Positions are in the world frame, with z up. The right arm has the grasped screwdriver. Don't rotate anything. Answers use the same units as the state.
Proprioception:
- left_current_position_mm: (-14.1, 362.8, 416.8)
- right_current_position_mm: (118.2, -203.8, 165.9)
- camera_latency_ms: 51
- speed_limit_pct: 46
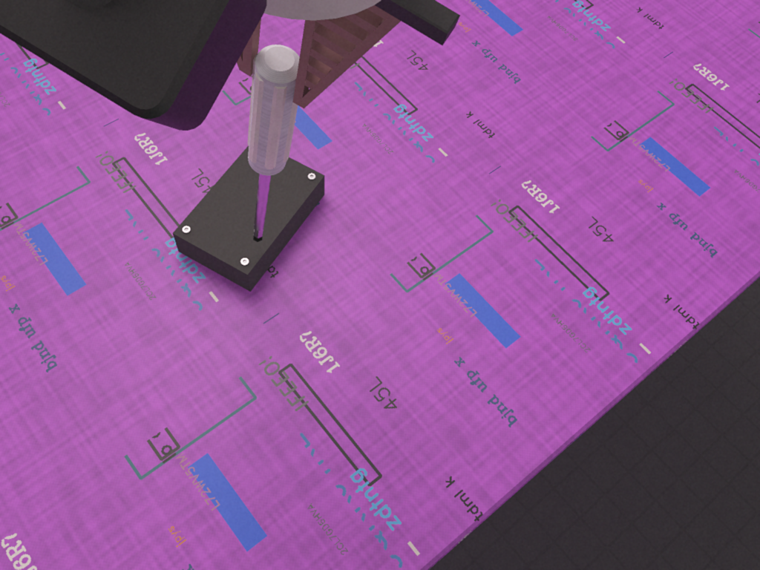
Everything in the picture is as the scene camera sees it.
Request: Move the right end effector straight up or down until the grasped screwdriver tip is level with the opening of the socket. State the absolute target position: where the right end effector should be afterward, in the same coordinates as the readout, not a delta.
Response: (118.2, -203.8, 151.5)
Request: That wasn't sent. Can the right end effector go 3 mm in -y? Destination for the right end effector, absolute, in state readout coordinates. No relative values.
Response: (118.2, -206.8, 165.9)
